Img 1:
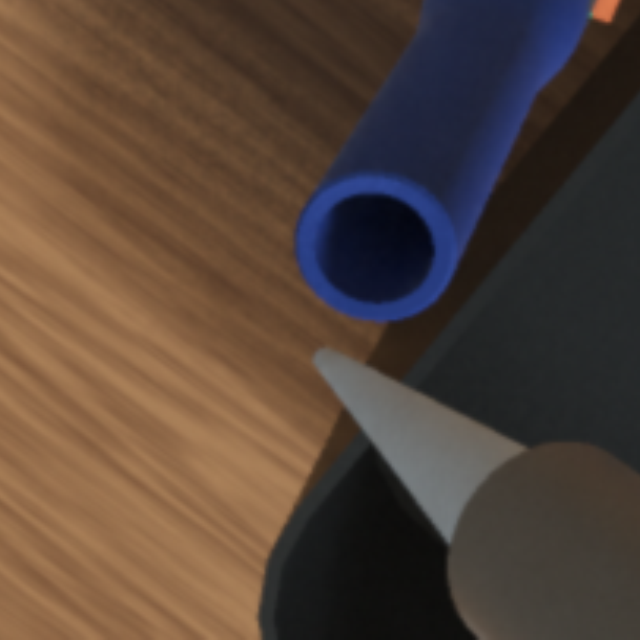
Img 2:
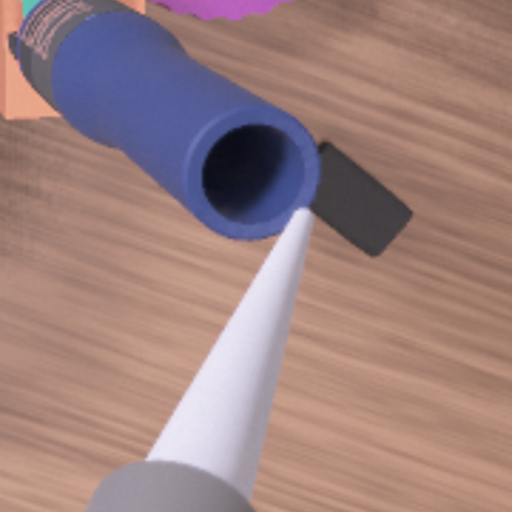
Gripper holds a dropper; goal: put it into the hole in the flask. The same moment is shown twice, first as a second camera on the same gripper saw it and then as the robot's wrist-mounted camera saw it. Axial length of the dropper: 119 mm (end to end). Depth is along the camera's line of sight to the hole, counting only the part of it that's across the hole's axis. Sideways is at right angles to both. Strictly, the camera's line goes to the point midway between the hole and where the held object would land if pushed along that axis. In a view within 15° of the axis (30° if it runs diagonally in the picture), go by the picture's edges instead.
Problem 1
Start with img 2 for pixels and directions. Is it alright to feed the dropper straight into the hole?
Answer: Not yet. Tilt the dropper's back end 25° right and 19° up in the image, pivoting on its tip. Move the dropper 0.8 mm right. Then push it straight in.
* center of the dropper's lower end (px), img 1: (325, 358)
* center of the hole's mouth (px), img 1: (374, 248)
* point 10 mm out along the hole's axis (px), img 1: (346, 298)
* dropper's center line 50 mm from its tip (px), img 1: (576, 569)
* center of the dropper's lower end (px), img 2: (303, 217)
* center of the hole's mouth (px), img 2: (252, 174)
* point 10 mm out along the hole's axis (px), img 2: (281, 194)
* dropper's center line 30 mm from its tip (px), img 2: (227, 407)
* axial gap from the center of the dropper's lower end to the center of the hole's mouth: 20.1 mm
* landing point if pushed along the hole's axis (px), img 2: (245, 174)
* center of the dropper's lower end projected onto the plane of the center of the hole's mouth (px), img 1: (383, 251)
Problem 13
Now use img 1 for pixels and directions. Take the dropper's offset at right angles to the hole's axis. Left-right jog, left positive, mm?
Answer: 0.8 mm
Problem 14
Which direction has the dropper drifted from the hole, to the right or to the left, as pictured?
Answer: It has drifted to the right.
